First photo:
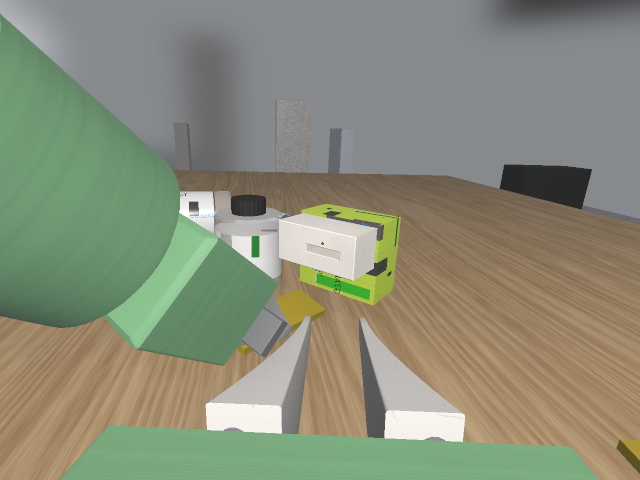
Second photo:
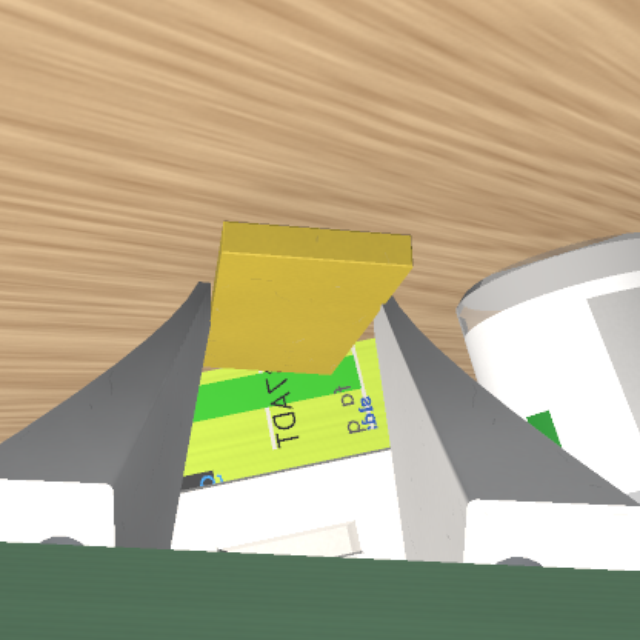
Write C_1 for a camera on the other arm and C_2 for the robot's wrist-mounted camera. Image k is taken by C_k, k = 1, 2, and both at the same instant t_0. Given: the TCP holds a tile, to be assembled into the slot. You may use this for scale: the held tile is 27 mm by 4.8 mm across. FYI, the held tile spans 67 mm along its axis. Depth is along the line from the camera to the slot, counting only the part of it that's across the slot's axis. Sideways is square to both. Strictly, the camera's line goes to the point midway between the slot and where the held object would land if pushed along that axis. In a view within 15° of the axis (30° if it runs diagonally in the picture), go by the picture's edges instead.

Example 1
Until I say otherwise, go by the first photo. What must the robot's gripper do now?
Tilt the tile's back end 5° down in the image and 6° towards the camera, pivoting on its leading end. Twist it 13° counterclockwise, as seen from its back end. Shift the tile 26.9 mm up in the image and 23.1 mm towards the camera. Then slide it straight in.
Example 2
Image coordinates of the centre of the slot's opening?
(322, 251)
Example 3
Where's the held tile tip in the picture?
(311, 301)
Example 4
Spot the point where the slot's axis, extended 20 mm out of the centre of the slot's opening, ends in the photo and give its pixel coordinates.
(304, 259)
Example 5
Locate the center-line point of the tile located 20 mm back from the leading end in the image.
(290, 310)
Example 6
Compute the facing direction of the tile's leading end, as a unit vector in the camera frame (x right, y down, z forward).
[0.68, -0.19, 0.71]
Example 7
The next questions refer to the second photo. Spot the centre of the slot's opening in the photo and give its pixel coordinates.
(290, 549)
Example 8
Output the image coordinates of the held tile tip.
(267, 359)
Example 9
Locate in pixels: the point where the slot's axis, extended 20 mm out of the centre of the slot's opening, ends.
(290, 547)
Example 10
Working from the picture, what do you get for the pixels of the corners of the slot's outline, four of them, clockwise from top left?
(218, 548), (355, 519), (361, 550), (223, 580)
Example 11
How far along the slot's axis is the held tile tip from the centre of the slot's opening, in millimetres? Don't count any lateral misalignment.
7.2 mm
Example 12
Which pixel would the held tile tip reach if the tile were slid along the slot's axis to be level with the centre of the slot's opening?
(268, 366)
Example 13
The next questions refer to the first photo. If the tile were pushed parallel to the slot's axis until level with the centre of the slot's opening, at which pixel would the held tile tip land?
(317, 297)
